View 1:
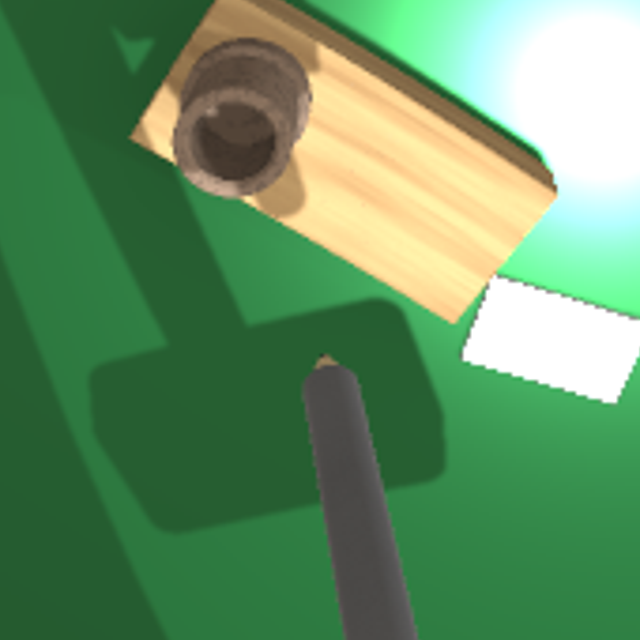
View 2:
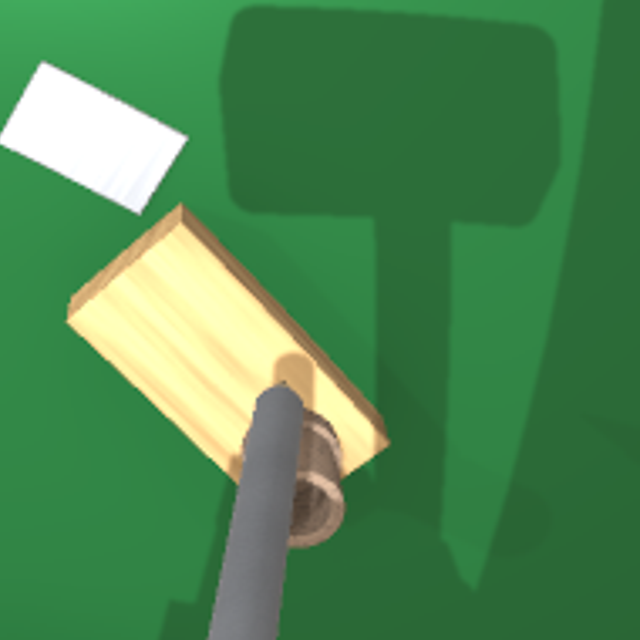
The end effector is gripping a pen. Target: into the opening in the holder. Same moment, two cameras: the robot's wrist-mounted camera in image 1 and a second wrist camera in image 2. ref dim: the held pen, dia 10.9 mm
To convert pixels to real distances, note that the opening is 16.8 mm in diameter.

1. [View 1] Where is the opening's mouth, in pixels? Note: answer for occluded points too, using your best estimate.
(231, 144)
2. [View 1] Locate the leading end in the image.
(323, 355)
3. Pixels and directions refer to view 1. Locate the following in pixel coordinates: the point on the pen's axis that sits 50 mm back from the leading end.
(351, 489)
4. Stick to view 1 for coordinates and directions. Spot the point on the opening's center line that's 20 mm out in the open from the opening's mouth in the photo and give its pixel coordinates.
(220, 178)
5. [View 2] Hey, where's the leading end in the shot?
(283, 382)
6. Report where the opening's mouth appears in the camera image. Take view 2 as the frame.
(299, 511)
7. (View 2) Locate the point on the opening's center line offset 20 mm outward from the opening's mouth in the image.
(305, 554)
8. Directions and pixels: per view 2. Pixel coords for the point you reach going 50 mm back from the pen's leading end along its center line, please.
(266, 486)
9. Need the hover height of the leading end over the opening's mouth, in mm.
14 mm
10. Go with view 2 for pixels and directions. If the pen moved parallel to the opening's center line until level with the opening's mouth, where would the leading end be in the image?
(279, 356)
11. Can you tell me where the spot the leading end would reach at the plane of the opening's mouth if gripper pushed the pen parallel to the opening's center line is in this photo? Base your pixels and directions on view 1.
(326, 324)
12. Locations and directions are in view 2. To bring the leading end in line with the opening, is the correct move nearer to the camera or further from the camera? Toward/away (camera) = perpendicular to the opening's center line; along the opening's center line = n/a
further
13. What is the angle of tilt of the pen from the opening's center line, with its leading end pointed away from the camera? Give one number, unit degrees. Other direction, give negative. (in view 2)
3
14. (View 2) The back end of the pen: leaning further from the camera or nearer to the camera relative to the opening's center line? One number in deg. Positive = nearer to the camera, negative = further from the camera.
3
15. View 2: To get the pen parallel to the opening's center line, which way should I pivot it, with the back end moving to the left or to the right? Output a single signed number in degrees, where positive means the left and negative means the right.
-7
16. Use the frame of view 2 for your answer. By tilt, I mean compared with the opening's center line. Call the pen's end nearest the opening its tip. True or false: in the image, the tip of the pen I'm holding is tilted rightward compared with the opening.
True
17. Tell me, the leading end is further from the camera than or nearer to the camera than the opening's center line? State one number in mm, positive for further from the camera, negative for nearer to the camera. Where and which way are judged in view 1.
37
